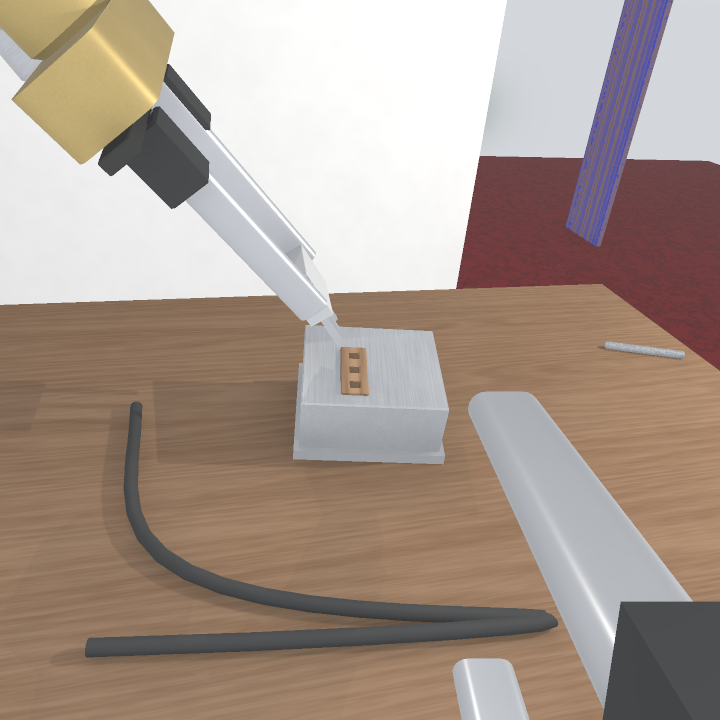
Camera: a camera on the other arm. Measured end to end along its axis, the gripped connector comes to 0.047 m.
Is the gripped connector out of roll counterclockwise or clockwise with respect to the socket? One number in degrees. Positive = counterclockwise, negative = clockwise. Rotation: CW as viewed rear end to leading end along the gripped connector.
8

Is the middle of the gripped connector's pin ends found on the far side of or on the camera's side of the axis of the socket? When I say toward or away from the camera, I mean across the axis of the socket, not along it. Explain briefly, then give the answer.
Leading end at (337, 330), socket at (354, 368)
Gap along the axis ≈ 11.5 mm
Pushed straight in, it lands at (335, 347)
Its miss has a component of 20.0 px away from the camera
Scale that way ≈ 1.14 px/mm
Offset = 20.0 / 1.14 = 17.5 mm
So: Far side

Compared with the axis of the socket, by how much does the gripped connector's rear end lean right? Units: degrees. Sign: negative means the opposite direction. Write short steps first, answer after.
Leading end at (337, 330)
10 mm back along its center line: (328, 317)
If it were straight, that would be at (338, 315)
The difference has a component of 9.9 px left
At about 1.85 px/mm, that's 9.9 / 1.85 = 5.4 mm
Its rear end leans asin(5.4 / 10) = 33° that way, so its leading end points right
So: -33

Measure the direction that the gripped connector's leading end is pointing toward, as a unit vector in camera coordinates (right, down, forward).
[0.47, 0.69, 0.55]
